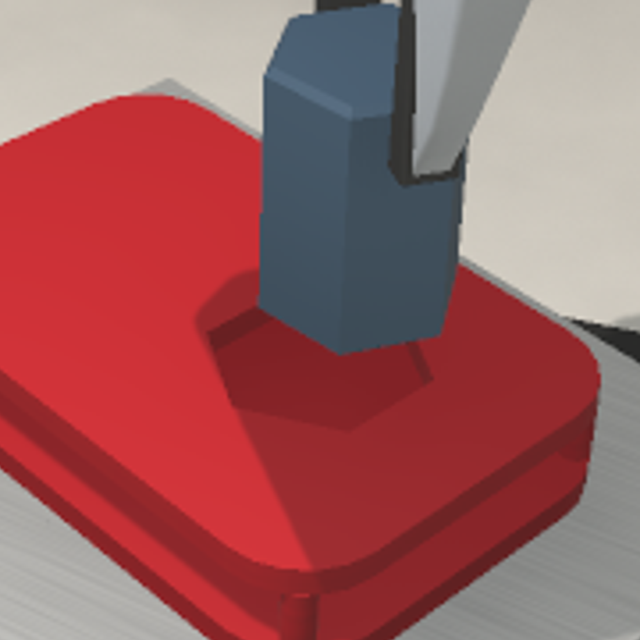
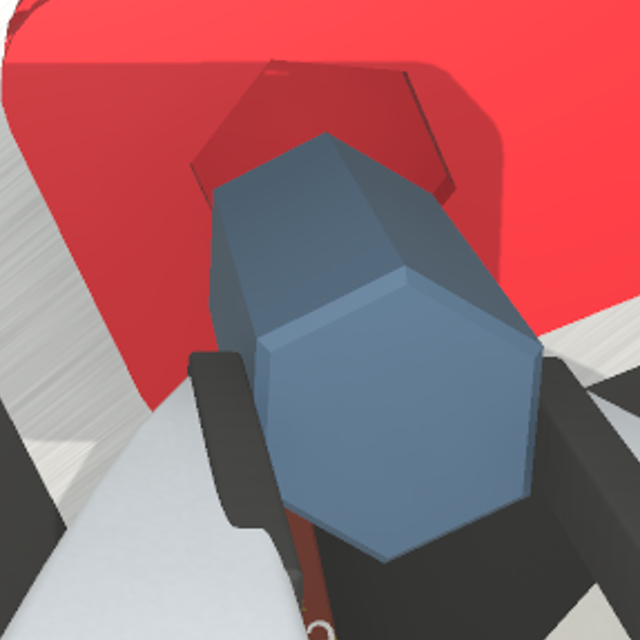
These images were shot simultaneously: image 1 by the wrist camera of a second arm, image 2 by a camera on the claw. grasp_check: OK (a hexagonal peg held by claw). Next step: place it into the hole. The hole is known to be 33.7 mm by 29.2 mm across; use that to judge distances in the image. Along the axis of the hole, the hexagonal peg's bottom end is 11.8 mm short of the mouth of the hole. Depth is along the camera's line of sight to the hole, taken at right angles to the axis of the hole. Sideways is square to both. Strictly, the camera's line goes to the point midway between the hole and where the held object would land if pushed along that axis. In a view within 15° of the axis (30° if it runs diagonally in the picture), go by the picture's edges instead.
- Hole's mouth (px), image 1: (319, 355)
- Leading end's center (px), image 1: (358, 295)
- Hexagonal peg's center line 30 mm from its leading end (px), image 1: (369, 114)
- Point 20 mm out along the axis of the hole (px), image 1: (325, 241)
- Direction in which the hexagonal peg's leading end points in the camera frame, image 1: [-0.06, 0.83, 0.56]
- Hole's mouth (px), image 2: (323, 176)
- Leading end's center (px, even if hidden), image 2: (317, 247)
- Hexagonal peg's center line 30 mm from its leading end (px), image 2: (373, 372)
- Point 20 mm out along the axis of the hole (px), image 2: (357, 240)
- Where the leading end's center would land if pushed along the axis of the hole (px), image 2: (299, 209)
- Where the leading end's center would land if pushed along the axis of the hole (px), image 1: (354, 361)
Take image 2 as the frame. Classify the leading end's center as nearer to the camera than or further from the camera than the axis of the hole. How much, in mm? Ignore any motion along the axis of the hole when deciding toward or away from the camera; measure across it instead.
Further, 2.6 mm
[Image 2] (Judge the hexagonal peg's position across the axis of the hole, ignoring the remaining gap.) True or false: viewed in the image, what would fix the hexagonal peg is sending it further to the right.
True
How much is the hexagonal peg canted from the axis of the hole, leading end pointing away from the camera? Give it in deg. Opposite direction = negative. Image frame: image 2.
1
